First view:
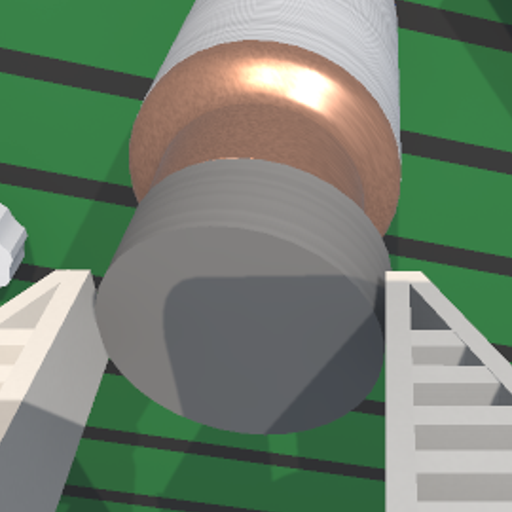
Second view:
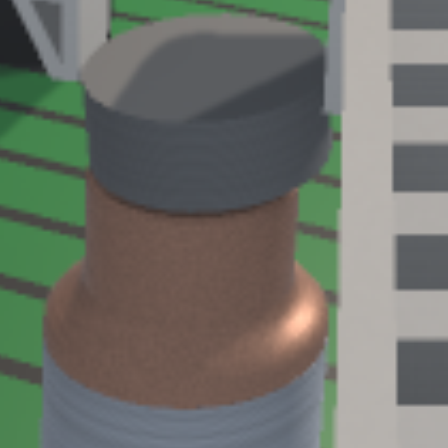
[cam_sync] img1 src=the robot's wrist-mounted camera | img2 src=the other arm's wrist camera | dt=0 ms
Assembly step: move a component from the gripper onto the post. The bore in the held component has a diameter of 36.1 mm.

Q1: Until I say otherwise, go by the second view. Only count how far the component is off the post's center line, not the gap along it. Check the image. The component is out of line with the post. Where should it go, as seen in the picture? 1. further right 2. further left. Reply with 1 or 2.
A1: 2
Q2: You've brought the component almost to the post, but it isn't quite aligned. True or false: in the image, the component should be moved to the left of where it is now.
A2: True
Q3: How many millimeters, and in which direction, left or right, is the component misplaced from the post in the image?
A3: 3 mm, right
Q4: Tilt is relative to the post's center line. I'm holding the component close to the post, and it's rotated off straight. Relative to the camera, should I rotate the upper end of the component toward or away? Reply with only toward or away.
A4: away
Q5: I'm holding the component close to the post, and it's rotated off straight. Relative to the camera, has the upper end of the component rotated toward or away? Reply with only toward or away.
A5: toward
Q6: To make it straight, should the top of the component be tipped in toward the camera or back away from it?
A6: It should be tipped 4 degrees back away from the camera.
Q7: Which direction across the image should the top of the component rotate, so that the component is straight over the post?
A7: Right
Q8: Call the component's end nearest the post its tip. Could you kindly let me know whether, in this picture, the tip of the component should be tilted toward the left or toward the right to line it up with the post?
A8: The tip should be tilted toward the left.
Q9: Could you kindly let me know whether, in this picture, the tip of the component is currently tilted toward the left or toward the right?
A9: The tip is tilted toward the right.
